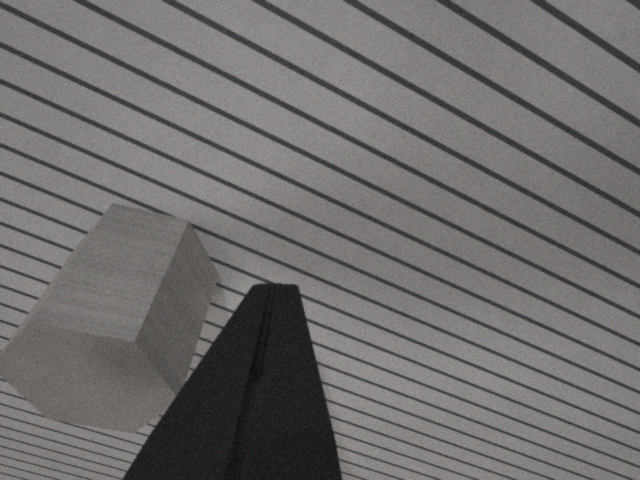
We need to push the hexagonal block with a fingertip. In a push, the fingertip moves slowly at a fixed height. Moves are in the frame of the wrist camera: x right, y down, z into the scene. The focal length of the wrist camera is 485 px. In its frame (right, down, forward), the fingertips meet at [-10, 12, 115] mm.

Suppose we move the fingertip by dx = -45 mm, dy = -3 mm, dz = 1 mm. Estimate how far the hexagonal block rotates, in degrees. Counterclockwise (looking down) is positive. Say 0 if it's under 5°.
49

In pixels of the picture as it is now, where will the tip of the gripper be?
[87, 278]

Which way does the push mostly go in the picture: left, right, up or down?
left

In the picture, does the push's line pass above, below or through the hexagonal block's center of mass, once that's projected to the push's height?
Above it
